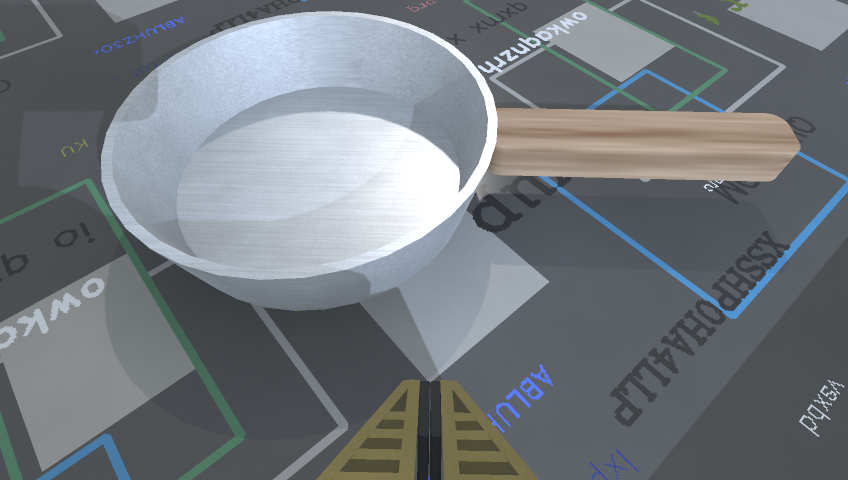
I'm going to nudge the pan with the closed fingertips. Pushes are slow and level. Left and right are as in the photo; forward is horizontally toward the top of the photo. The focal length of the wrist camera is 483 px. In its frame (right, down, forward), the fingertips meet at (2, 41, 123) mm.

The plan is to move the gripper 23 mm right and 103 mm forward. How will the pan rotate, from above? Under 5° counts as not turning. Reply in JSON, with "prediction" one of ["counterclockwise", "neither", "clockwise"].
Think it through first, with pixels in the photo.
The push goes from (429, 401) to (489, 125).
In the photo, it goes mostly up.
The center of mass is at (339, 161). Projected to the push's height, it's at (332, 128).
The push's line passes right of the center of mass.
Pushing up, right of the center of mass, turns it counterclockwise.
Answer: {"prediction": "counterclockwise"}

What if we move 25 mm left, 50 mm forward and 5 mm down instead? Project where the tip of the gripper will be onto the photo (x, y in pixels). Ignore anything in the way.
(351, 249)

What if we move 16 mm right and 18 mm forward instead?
(488, 335)

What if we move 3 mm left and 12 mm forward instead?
(417, 357)

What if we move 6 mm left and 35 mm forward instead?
(409, 281)

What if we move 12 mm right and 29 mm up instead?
(490, 358)

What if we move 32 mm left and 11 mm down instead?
(311, 414)
